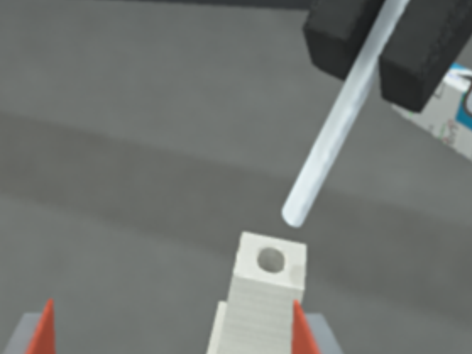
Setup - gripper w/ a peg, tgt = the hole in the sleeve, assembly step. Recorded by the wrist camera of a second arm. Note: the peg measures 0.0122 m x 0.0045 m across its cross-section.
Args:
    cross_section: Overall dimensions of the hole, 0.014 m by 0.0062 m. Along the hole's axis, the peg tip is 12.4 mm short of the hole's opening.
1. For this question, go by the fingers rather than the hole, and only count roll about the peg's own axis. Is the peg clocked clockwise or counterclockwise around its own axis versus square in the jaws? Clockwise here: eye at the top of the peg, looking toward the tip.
Counterclockwise
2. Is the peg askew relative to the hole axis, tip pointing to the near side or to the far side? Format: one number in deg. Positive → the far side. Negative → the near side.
-6
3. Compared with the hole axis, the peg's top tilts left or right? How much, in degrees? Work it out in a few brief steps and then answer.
Tip at (292,216)
30 mm back along its center line: (359,82)
If it were straight, that would be at (325,74)
The difference has a component of 34.9 px right
At about 5.19 px/mm, that's 34.9 / 5.19 = 6.7 mm
Its top leans asin(6.7 / 30) = 13° that way, so its tip points left
So: Right, 13°
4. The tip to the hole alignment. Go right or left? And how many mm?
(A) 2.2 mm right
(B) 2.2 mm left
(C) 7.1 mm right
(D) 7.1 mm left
B
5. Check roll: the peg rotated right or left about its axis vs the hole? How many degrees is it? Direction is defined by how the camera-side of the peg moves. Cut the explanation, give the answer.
Right, 1°
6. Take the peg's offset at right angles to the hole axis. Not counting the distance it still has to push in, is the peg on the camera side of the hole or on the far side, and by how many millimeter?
On the camera side, 4.7 mm.
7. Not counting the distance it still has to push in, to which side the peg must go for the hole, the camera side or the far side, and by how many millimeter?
To the far side, 4.7 mm.
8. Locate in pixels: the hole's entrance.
(271,258)
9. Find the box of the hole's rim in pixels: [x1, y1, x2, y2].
[257, 245, 285, 272]
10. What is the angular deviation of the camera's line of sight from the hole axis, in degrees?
66°
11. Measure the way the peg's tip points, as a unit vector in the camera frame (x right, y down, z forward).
[-0.38, 0.83, 0.40]
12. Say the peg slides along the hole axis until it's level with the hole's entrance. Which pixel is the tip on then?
(279,269)
